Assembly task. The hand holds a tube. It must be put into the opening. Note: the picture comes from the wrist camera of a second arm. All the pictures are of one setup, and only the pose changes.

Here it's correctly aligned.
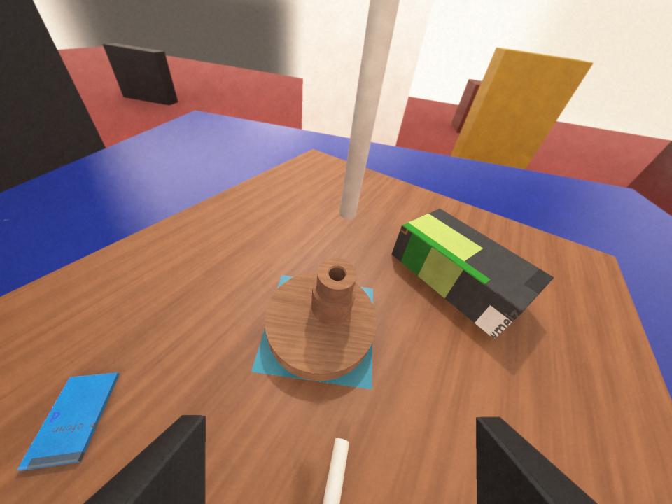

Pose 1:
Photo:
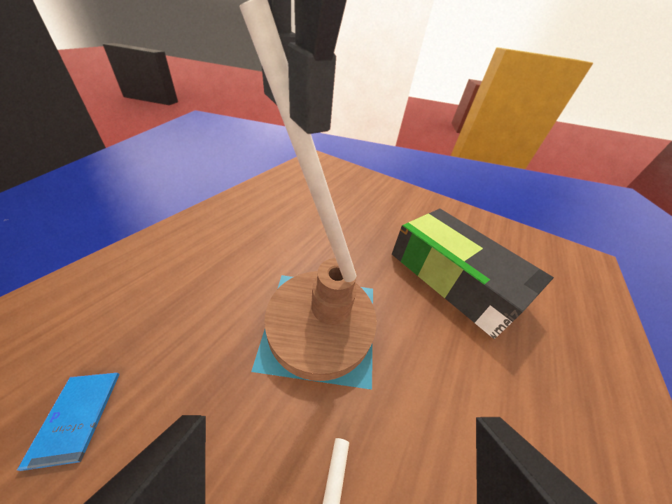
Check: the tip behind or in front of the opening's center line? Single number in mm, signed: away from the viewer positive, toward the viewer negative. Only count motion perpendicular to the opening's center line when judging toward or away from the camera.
-4
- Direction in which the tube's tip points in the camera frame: [0.26, 0.70, 0.66]

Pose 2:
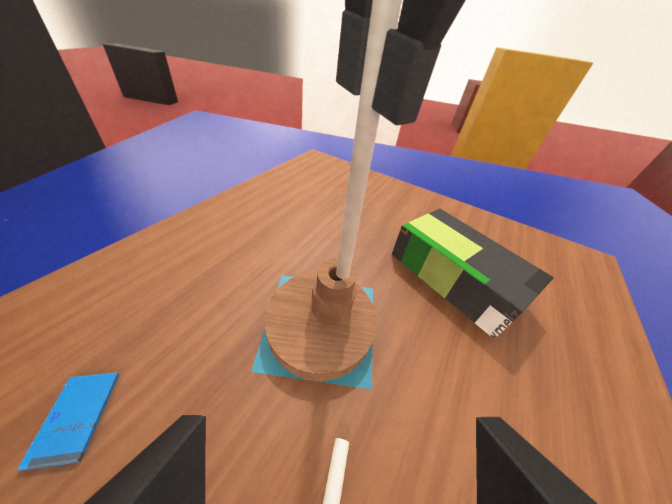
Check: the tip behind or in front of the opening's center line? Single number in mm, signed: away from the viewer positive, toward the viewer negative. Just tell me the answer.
-3
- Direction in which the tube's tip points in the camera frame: [-0.09, 0.71, 0.70]

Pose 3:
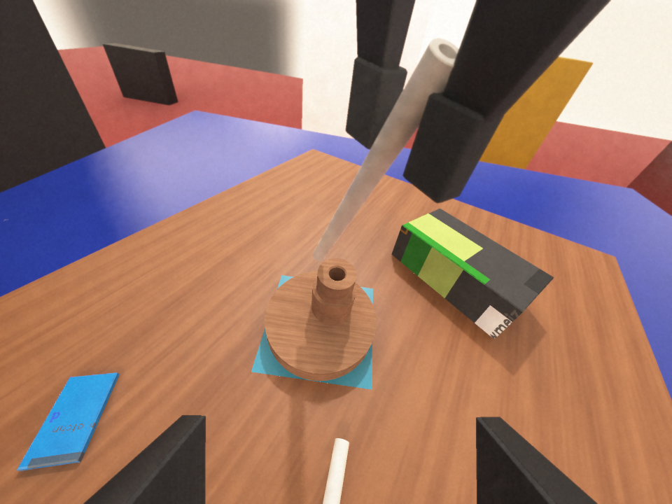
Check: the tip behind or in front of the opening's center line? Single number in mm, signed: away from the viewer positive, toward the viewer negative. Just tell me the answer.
6
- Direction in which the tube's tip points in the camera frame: [-0.27, 0.35, 0.90]

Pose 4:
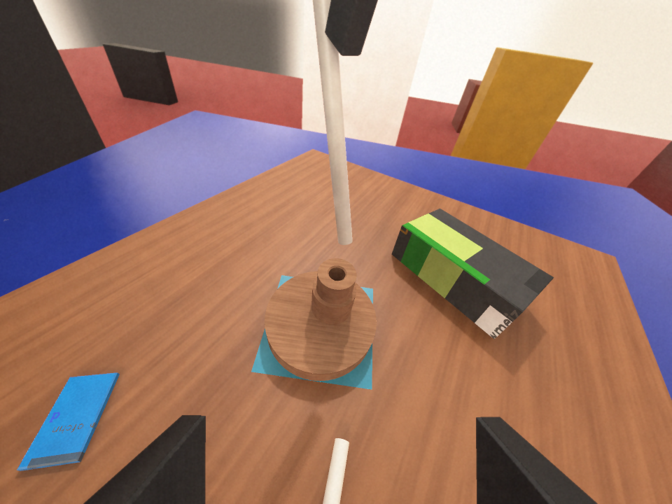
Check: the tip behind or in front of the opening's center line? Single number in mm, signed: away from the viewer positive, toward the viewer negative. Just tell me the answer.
2
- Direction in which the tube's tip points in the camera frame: [0.10, 0.86, 0.50]

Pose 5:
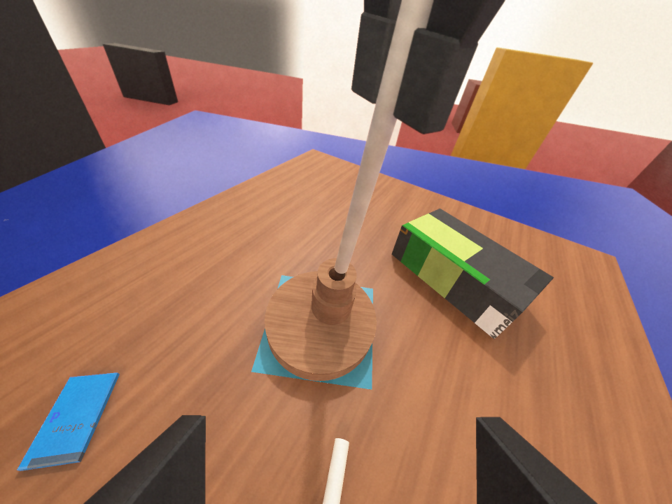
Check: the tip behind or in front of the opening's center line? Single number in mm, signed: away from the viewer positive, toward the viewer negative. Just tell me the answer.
-1
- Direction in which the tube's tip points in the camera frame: [-0.15, 0.61, 0.78]

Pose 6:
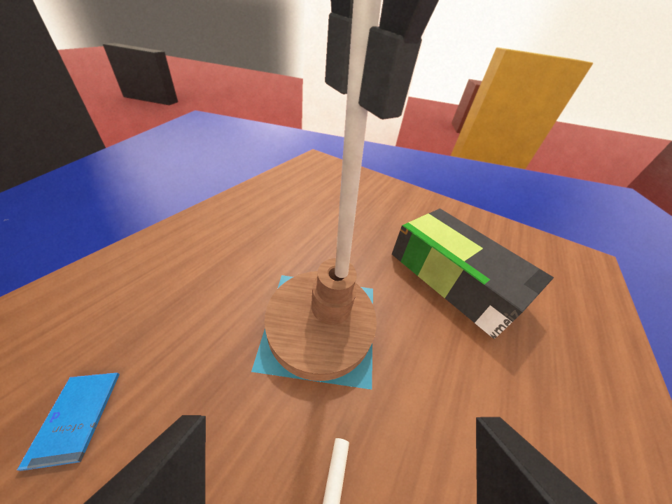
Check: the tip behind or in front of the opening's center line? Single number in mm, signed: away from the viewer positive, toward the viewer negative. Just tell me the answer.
-2
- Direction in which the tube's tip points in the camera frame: [-0.05, 0.73, 0.68]

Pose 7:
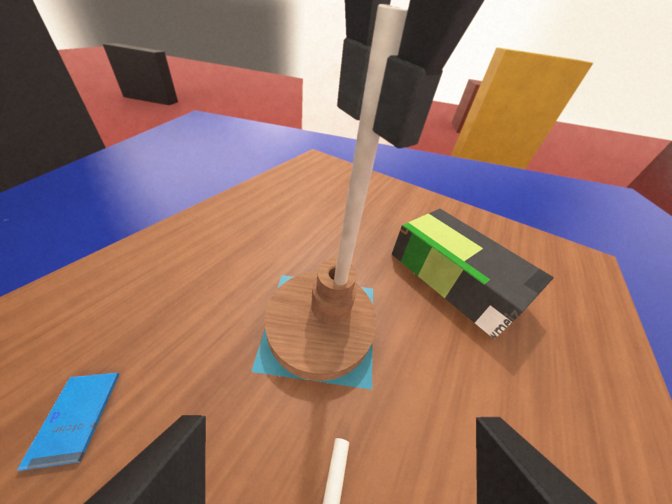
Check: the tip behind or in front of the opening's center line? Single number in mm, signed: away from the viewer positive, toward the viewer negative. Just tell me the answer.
-4
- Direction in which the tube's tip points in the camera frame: [-0.10, 0.67, 0.74]
